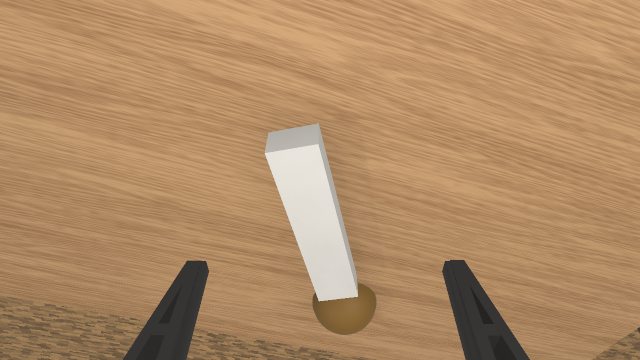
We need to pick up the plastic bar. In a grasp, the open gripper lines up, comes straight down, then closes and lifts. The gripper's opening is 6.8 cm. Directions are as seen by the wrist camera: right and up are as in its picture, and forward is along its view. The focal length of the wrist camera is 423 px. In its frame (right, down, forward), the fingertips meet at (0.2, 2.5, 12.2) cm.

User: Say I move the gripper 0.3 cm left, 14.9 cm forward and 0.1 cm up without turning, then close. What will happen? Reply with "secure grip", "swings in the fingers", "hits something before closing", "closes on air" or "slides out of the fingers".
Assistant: secure grip

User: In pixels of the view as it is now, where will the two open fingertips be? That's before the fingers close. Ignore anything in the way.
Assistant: (264, 217) and (370, 217)

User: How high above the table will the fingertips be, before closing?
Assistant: 0.7 cm

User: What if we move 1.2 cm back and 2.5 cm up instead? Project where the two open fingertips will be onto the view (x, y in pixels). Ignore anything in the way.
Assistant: (195, 180) and (457, 179)

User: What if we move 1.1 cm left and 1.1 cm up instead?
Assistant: (169, 226) and (404, 225)

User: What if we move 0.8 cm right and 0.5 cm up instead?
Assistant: (234, 247) and (469, 247)

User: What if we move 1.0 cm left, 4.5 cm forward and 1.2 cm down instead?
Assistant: (213, 273) and (385, 273)
